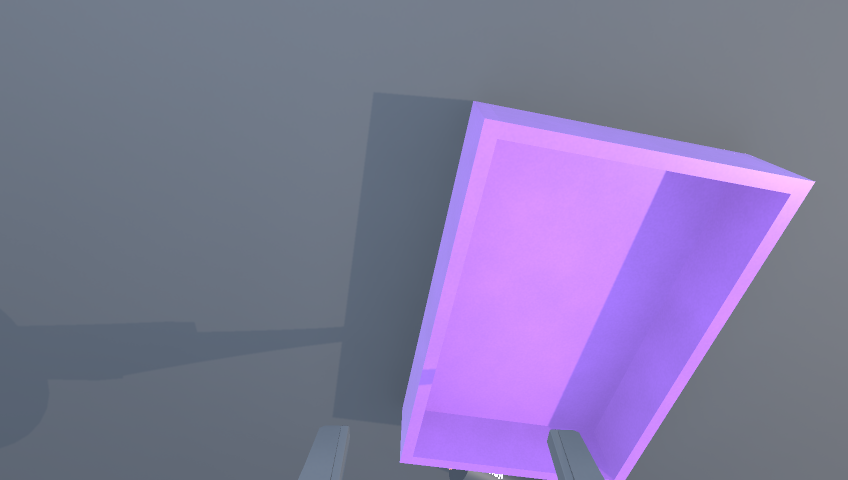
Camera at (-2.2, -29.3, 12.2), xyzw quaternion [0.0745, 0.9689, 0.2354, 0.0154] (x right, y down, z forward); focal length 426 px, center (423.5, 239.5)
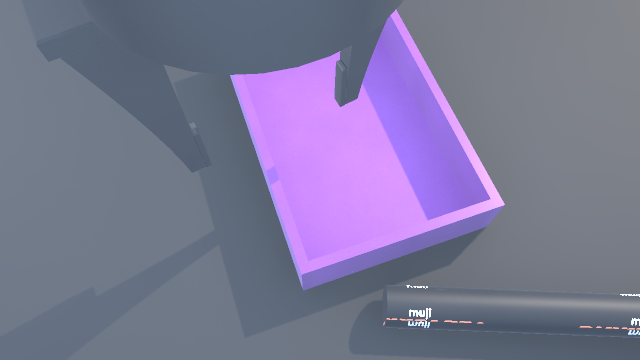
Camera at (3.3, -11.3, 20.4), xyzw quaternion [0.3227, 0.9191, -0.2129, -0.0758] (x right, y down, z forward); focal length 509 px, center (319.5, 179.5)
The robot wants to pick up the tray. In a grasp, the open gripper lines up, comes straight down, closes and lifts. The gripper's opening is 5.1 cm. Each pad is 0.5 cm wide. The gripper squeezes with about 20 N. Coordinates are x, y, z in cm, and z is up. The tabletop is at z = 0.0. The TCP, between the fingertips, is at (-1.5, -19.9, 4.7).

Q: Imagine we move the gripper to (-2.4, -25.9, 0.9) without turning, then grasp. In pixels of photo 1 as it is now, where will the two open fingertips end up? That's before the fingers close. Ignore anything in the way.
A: (354, 156) and (542, 161)

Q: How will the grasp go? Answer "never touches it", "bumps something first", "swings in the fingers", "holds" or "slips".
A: holds
